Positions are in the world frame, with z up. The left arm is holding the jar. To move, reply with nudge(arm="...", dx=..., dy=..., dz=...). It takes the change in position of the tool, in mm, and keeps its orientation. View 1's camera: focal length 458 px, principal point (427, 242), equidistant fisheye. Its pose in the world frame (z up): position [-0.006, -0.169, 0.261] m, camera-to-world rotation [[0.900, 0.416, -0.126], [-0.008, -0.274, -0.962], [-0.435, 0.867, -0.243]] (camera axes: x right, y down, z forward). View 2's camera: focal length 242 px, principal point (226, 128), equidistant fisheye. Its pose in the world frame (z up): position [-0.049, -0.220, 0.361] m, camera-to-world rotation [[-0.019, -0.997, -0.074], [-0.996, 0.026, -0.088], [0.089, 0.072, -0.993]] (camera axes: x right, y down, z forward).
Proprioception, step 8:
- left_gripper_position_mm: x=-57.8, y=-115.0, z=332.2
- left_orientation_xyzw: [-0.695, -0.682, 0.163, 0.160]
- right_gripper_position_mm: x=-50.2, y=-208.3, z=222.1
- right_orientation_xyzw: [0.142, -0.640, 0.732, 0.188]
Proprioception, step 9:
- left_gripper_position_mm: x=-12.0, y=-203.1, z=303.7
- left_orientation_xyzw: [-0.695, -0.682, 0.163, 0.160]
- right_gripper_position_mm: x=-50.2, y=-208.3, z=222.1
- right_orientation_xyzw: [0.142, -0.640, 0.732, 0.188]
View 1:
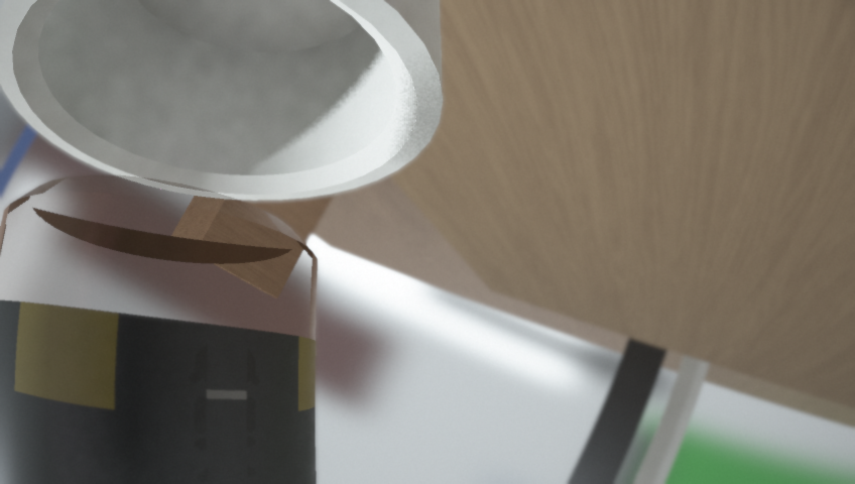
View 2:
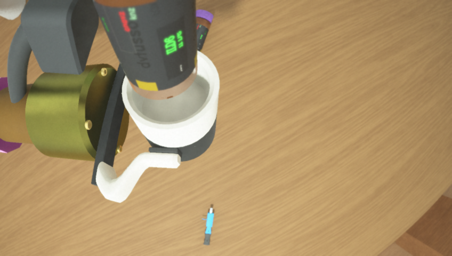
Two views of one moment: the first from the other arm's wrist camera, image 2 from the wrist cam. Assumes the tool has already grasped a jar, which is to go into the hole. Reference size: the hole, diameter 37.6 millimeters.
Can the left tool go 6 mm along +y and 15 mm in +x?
nudge(arm="left", dx=15.0, dy=6.0, dz=0.0)
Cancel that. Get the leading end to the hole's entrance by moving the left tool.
nudge(arm="left", dx=-3.5, dy=-1.0, dz=-11.6)
